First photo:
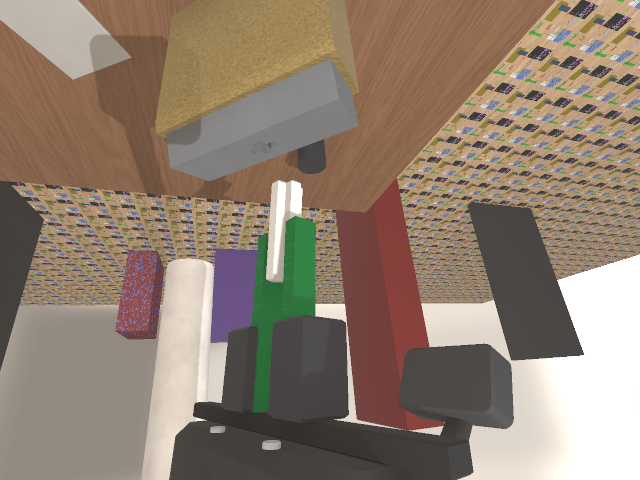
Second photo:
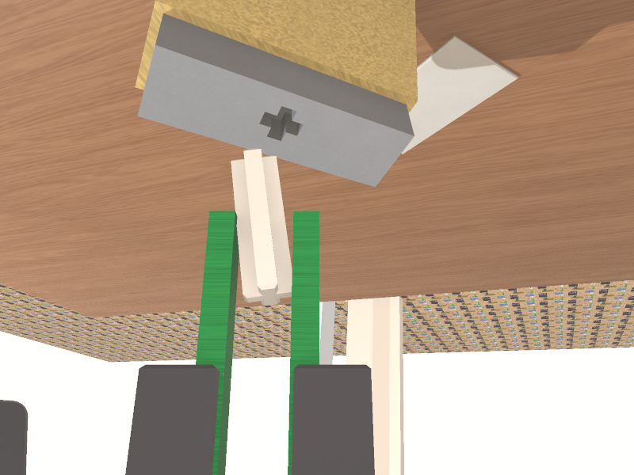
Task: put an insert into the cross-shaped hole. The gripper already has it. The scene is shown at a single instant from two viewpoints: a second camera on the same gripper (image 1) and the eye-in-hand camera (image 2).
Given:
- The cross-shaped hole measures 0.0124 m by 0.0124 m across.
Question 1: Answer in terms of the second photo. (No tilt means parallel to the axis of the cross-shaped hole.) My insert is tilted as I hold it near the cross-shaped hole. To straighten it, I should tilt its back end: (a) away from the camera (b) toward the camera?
b
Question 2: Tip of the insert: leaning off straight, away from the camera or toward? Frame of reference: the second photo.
Toward
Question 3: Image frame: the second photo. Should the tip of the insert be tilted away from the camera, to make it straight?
Yes
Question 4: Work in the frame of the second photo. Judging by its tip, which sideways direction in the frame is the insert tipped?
Left
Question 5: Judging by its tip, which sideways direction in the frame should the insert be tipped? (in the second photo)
Right
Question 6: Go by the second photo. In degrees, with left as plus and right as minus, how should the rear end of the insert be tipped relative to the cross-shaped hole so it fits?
+6°
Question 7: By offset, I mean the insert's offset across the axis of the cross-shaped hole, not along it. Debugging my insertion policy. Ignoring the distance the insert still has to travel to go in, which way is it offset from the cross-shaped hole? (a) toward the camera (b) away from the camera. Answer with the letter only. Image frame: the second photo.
a
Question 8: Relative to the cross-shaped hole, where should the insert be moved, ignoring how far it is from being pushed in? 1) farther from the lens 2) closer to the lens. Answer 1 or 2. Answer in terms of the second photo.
1
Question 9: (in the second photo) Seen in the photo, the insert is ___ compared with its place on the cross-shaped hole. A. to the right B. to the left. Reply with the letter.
B
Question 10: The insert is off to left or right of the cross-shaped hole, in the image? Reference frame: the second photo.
Left
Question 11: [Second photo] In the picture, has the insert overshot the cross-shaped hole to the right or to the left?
It has overshot to the left.
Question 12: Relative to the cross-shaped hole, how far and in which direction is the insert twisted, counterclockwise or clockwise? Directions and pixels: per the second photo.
It's twisted 25° counterclockwise.
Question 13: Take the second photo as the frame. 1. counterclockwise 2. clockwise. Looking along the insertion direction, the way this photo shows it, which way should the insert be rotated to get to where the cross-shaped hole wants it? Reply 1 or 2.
2
